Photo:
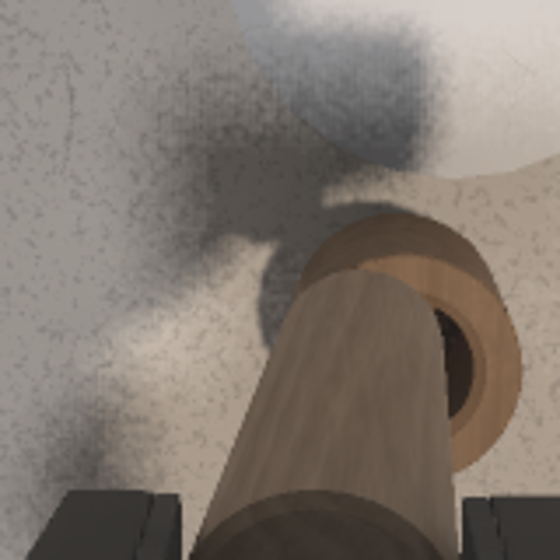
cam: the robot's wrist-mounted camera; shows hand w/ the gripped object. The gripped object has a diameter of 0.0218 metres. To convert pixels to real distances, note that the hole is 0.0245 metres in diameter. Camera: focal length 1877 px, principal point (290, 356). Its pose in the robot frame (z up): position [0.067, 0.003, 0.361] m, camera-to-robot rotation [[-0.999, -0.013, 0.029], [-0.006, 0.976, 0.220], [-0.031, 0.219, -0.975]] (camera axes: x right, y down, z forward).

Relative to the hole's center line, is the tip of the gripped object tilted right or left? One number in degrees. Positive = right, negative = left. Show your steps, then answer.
Tip at (360, 350)
50 mm back along its center line: (346, 439)
If it were straight, that would be at (362, 452)
The difference has a component of 16.1 px left
At about 9.49 px/mm, that's 16.1 / 9.49 = 1.7 mm
Its tail end leans asin(1.7 / 50) = 2° that way, so its tip points right
=> 2
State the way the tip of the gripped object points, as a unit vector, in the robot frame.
[-0.03, 0.03, -1.00]
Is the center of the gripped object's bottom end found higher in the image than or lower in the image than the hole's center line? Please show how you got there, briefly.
Tip at (360, 350), hole at (403, 372)
Gap along the axis ≈ 71.3 mm
Pushed straight in, it lands at (358, 258)
Its miss has a component of 113.1 px up in the image
Scale that way ≈ 5.78 px/mm
Offset = 113.1 / 5.78 = 19.6 mm
=> higher
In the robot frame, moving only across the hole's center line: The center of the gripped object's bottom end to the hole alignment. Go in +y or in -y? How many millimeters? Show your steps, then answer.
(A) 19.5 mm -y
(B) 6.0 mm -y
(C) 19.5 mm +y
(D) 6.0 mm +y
Move right ≈ 7.8 mm, along [-1.00, -0.01, 0.00]
Move down in the image ≈ 19.6 mm, along [-0.01, 1.00, 0.00]
y: 7.8 × -0.01 + 19.6 × 1.0 = 19.5 mm
=> C
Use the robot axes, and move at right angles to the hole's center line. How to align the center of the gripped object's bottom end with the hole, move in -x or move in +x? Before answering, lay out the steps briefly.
Move right ≈ 7.8 mm, along [-1.00, -0.01, 0.00]
Move down in the image ≈ 19.6 mm, along [-0.01, 1.00, 0.00]
x: 7.8 × -1.0 + 19.6 × -0.01 = -8.0 mm
=> -x
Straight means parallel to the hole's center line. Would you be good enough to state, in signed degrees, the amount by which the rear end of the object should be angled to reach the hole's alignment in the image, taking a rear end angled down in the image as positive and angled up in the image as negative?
+2°
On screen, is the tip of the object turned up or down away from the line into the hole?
down
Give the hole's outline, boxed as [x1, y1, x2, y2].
[332, 302, 474, 441]
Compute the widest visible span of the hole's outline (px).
143
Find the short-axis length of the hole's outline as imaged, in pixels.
138
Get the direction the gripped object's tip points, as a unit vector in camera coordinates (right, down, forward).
[0.07, -0.19, 0.98]
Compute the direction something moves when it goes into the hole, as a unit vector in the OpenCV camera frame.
[0.03, -0.22, 0.98]
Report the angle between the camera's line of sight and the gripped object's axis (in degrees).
11
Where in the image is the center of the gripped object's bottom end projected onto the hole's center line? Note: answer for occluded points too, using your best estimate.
(417, 493)
